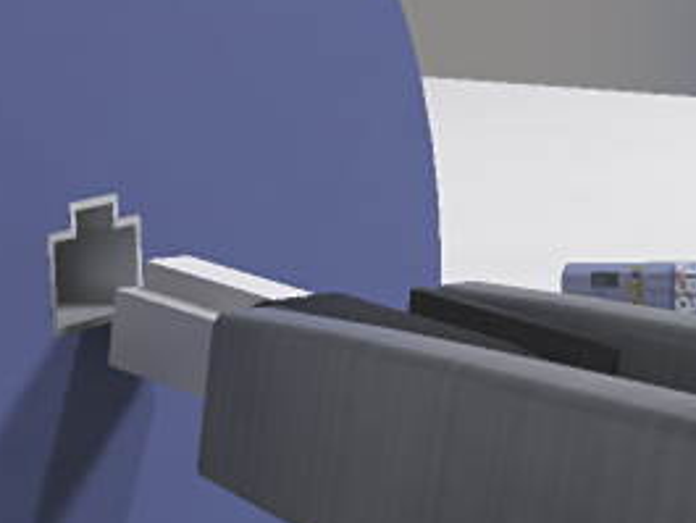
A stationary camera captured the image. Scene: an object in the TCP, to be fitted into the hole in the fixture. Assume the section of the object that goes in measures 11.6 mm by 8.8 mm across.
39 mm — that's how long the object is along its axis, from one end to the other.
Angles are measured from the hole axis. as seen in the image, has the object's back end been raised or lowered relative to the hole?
it's been lowered.
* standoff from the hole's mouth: 3.1 mm
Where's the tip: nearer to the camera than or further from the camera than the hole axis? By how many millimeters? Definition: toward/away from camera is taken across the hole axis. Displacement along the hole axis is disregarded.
5.2 mm further
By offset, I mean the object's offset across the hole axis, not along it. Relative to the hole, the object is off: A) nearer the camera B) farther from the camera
B
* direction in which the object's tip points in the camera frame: [-0.68, -0.29, 0.67]
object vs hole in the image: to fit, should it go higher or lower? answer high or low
high
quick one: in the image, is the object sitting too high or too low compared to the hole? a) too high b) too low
b
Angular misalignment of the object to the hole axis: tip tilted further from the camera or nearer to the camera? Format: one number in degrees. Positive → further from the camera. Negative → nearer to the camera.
+11
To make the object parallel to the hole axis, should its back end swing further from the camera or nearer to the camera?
further
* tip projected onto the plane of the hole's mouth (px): [128, 318]
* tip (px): [158, 320]
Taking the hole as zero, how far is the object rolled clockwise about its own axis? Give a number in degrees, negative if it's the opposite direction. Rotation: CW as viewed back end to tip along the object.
+2
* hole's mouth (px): [97, 275]
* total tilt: 15°
